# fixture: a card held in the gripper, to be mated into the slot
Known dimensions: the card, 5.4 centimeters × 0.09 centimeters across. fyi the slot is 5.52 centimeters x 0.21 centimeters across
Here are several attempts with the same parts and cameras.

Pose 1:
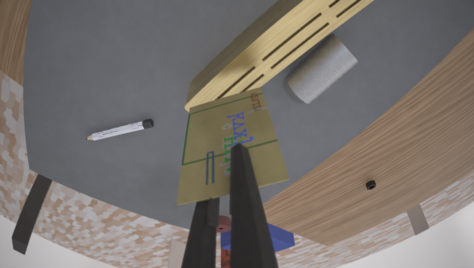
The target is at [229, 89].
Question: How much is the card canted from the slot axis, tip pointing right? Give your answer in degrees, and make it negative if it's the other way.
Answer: -2
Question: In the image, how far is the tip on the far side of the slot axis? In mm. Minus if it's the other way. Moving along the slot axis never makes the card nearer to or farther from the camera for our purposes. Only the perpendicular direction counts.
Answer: -4.1
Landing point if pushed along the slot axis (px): [224, 84]

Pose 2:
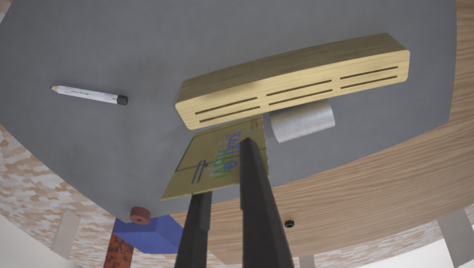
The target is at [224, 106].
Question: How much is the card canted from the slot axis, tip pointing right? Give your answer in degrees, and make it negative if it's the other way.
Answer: +5
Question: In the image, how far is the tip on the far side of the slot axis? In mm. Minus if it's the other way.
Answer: +0.3
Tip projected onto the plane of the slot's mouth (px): [228, 106]

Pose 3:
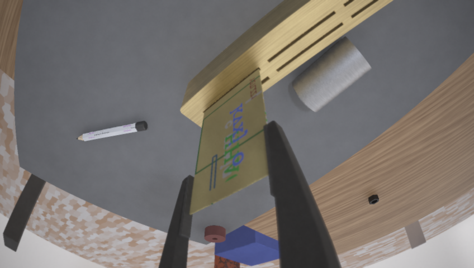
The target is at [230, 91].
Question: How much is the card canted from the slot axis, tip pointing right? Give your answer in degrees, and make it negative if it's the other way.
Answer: 0
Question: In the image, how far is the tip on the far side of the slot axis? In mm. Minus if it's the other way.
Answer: 0.0
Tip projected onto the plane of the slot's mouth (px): [230, 91]

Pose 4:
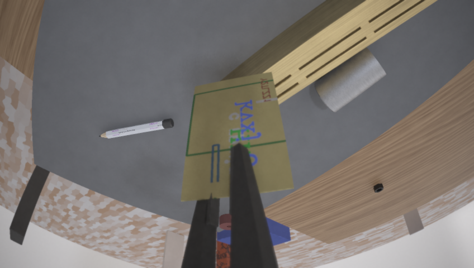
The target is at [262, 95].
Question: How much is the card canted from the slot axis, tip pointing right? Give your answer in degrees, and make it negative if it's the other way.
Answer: 0
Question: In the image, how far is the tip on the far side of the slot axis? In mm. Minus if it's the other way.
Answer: -24.0
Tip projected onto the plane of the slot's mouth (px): [232, 71]
